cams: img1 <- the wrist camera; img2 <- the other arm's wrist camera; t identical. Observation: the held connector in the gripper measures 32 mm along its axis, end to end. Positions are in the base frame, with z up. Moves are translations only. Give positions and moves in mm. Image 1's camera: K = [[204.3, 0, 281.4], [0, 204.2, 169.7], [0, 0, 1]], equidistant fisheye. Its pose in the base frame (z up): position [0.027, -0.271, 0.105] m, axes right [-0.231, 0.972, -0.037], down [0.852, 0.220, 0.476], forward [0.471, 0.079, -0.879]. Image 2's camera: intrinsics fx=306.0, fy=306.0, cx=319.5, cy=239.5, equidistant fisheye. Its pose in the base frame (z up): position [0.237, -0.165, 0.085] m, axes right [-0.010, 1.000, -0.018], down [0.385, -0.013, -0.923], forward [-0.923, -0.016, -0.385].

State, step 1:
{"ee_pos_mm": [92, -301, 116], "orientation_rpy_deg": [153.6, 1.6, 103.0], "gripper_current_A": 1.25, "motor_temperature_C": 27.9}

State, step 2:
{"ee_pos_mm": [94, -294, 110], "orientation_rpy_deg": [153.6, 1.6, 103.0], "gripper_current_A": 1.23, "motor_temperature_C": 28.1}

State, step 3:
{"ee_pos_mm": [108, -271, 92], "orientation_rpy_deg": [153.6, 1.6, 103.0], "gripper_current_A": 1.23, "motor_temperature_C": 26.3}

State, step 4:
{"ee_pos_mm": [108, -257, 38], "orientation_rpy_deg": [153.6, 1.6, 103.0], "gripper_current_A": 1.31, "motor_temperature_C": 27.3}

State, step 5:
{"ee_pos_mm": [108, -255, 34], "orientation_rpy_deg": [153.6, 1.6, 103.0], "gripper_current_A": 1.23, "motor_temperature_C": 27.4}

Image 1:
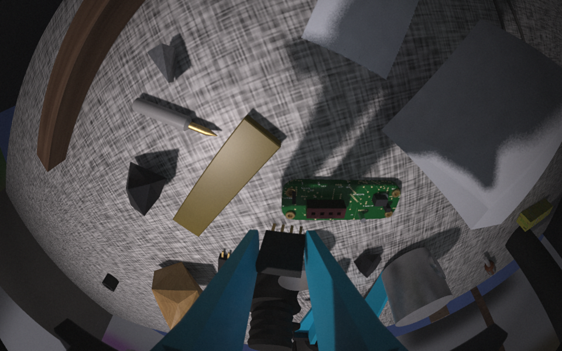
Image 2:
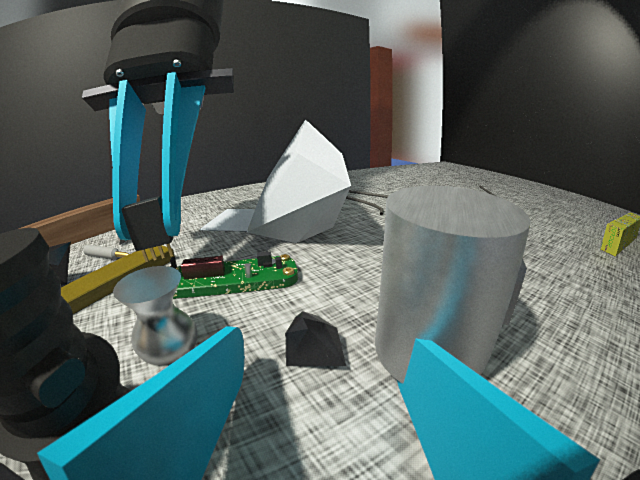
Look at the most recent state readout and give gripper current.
1.23 A
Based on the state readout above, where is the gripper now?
[108, -255, 34]
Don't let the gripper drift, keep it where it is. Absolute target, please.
[108, -255, 34]
